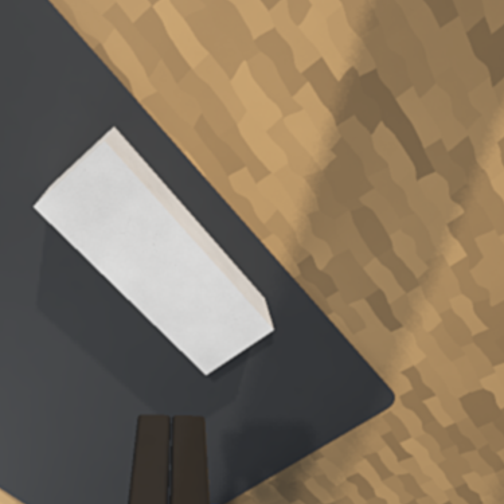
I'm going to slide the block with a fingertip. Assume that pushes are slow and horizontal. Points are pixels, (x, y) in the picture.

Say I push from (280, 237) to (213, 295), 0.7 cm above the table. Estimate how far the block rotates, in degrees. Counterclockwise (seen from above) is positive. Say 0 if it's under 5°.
-21
